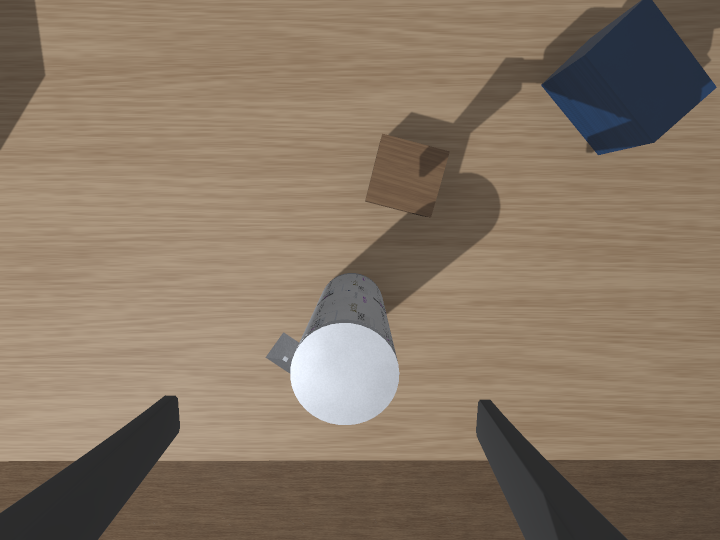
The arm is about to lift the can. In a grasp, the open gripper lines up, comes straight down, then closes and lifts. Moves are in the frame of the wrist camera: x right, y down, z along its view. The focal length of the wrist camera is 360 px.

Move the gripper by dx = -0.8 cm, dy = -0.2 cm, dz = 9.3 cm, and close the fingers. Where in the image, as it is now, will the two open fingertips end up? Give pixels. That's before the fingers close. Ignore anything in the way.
[245, 346] and [412, 348]

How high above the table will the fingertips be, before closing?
9.7 cm

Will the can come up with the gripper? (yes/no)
yes
